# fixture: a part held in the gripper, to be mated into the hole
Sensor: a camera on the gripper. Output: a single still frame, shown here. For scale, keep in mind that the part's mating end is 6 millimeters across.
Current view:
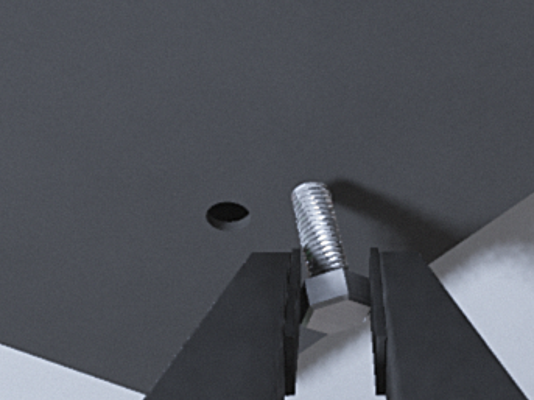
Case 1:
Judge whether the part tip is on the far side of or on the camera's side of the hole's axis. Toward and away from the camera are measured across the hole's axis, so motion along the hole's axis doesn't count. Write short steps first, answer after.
Leading end at [310, 193], hole at [228, 216]
Gap along the axis ≈ 3.1 mm
Pushed straight in, it lands at [309, 178]
Its miss has a component of 39.8 px towards the camera
Scale that way ≈ 4.36 px/mm
Offset = 39.8 / 4.36 = 9.1 mm
Answer: Camera's side
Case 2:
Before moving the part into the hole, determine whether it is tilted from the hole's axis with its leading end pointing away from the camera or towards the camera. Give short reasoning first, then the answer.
Leading end at [310, 193]
20 mm back along its center line: [336, 306]
If it were straight, that would be at [313, 299]
The difference has a component of 9.1 px away from the camera
At about 4.34 px/mm, that's 9.1 / 4.34 = 2.1 mm
Its tail end leans asin(2.1 / 20) = 6° that way, so its leading end points towards the camera
Answer: Towards
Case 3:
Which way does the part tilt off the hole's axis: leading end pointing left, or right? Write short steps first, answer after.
Leading end at [310, 193]
20 mm back along its center line: [336, 306]
If it were straight, that would be at [313, 299]
The difference has a component of 23.3 px right
At about 7.27 px/mm, that's 23.3 / 7.27 = 3.2 mm
Its tail end leans asin(3.2 / 20) = 9° that way, so its leading end points left
Answer: Left
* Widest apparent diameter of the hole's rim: 45 px
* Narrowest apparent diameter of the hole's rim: 29 px
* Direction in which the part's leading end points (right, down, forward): [-0.20, -0.81, 0.55]
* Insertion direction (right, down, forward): [-0.05, -0.75, 0.66]
